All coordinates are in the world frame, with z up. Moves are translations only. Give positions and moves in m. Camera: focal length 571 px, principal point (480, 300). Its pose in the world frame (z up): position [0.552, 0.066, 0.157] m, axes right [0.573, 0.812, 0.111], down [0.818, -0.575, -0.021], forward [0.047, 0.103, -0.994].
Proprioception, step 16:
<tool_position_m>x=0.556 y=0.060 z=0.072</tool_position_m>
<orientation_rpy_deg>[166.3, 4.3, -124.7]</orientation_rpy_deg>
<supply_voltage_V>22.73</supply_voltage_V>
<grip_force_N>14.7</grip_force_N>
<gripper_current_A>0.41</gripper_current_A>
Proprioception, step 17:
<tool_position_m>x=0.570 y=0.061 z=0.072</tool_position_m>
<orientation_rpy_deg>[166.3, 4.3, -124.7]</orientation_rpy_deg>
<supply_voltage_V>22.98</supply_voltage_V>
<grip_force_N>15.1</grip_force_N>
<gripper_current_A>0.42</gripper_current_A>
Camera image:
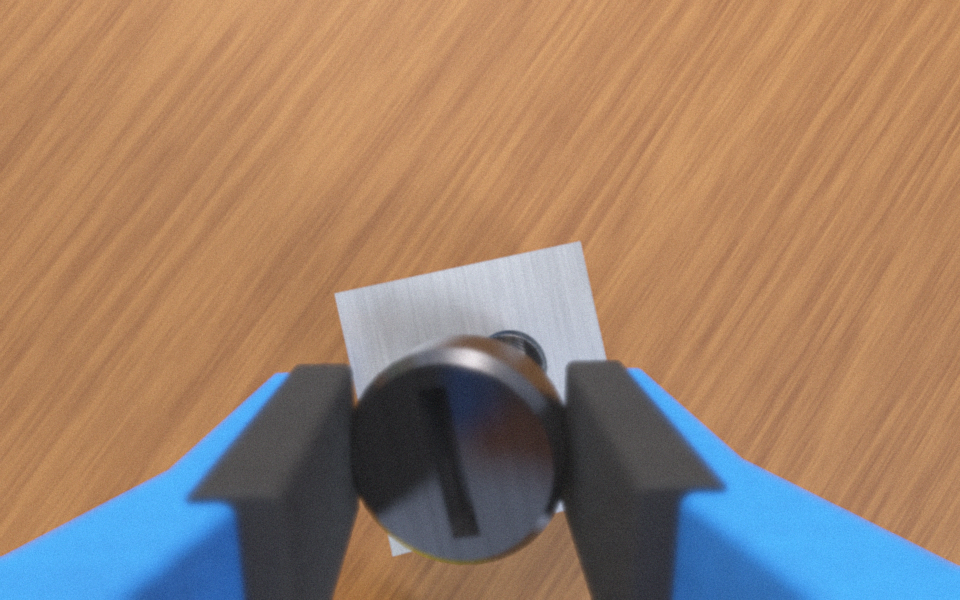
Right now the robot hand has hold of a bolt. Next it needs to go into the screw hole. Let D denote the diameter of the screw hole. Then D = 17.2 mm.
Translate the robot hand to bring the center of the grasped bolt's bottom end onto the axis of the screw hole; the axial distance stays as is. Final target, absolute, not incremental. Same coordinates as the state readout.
x=0.570 y=0.061 z=0.072

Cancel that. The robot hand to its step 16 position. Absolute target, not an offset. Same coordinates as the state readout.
x=0.556 y=0.060 z=0.072

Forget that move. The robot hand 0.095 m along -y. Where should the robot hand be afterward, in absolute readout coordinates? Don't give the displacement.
x=0.570 y=-0.034 z=0.072
